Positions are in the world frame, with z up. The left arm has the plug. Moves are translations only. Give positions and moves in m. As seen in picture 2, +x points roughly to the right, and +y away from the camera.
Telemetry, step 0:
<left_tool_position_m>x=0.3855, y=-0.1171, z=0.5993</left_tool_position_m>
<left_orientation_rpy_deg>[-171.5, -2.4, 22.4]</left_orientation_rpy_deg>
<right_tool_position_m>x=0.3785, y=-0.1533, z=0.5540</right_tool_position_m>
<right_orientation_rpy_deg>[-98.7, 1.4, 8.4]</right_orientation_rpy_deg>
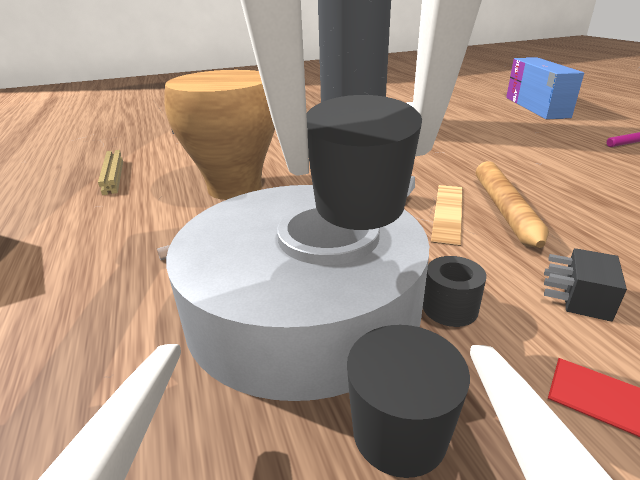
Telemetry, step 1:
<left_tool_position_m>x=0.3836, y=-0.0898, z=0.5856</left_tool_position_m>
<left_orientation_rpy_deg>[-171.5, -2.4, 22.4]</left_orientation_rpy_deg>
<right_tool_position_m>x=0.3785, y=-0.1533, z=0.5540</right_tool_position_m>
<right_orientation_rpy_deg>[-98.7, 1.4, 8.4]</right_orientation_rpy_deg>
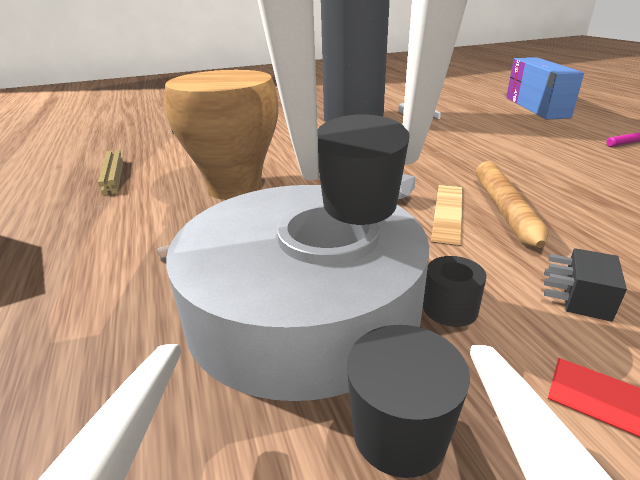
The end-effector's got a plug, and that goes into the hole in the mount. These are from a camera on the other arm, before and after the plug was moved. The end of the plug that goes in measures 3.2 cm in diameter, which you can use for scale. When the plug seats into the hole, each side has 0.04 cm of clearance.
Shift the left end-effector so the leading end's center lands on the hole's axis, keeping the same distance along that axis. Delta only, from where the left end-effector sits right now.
x=-0.0118, y=-0.0089, z=0.0000

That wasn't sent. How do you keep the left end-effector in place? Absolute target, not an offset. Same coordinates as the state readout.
x=0.3836, y=-0.0898, z=0.5856
